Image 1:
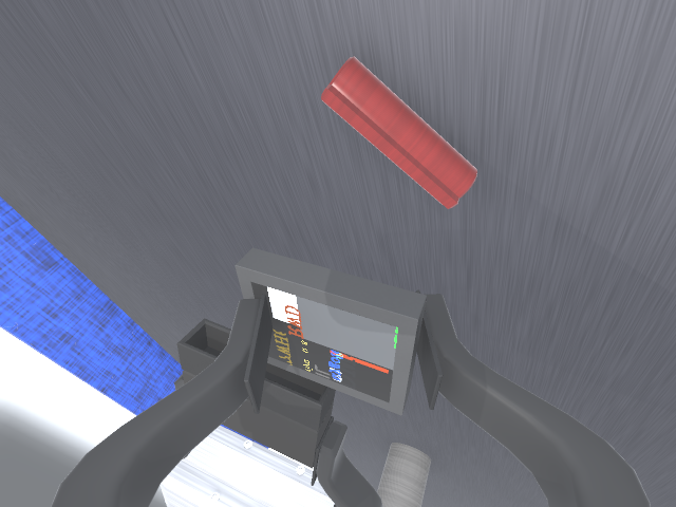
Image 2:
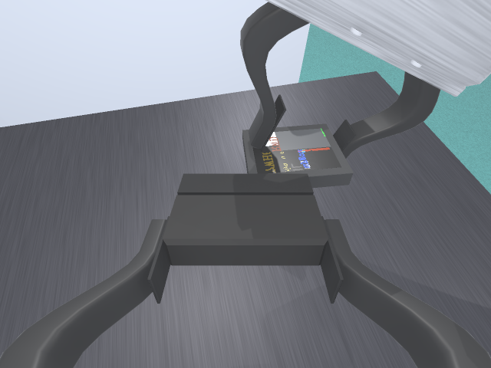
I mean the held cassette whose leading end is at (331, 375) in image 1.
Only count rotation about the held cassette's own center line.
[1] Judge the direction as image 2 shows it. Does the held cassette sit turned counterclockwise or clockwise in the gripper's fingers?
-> counterclockwise
